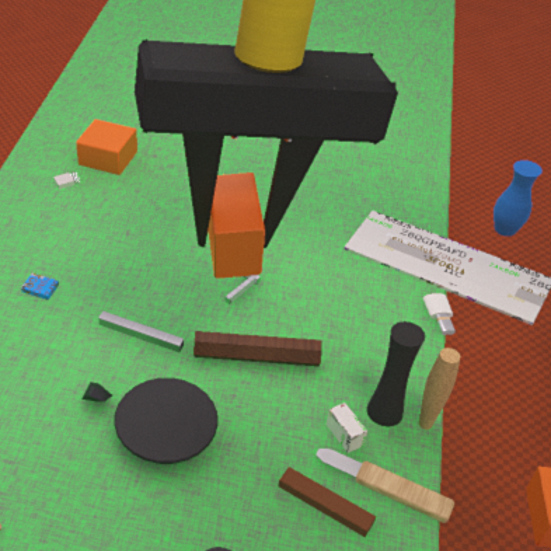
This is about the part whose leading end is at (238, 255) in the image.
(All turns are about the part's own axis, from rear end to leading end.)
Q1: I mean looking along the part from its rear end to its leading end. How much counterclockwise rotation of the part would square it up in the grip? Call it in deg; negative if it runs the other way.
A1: +10
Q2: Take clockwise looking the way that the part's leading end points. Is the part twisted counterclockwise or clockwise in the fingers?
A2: clockwise
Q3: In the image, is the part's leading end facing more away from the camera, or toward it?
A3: toward
